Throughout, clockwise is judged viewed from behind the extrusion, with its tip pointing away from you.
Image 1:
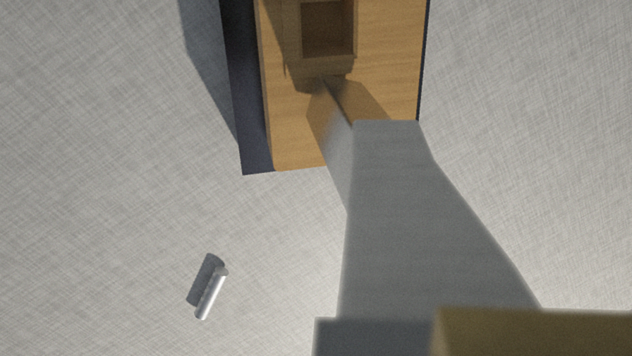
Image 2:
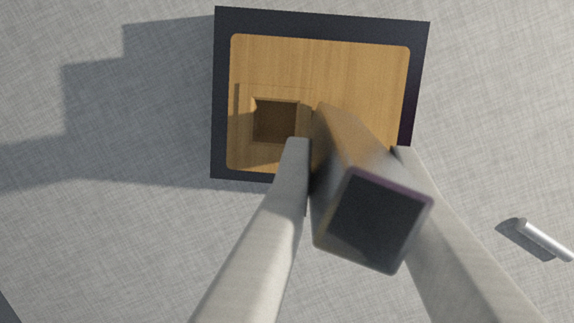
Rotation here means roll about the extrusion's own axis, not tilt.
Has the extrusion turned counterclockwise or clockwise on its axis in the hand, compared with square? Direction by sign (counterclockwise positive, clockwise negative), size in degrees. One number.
-18
